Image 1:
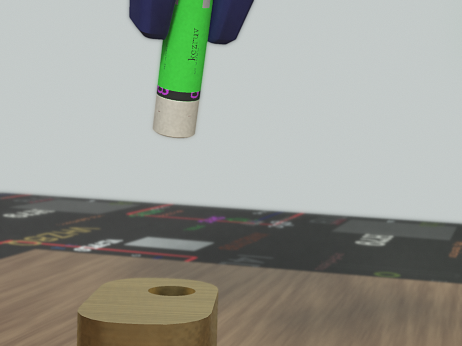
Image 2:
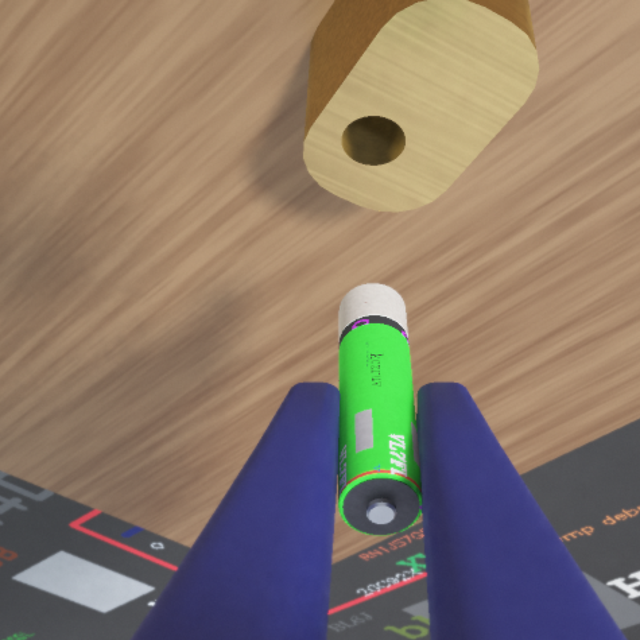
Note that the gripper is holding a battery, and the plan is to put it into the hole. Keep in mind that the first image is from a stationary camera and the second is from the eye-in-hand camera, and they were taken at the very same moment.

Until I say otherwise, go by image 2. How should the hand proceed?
Swing the battery's tail end 17° away from the viewer, pivoting on its leading end. Shift the battery 1 mm toward the viewer. Then push it straight in.

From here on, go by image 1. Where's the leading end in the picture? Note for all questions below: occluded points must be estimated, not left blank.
(173, 132)

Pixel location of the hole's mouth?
(171, 290)

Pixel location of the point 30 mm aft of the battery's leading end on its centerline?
(188, 8)

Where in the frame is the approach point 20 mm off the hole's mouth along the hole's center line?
(173, 209)

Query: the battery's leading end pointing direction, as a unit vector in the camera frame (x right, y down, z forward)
[-0.14, 0.93, 0.33]

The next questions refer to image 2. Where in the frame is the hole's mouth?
(373, 141)

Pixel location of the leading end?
(372, 310)

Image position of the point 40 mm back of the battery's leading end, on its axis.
(380, 484)

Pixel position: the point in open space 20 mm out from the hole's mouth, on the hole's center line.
(373, 219)

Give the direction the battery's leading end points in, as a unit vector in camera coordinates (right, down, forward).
[-0.03, -0.56, 0.83]

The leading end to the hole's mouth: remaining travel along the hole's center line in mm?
39 mm

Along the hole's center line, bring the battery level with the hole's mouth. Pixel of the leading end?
(373, 147)

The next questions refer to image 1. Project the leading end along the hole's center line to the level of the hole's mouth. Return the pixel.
(169, 289)
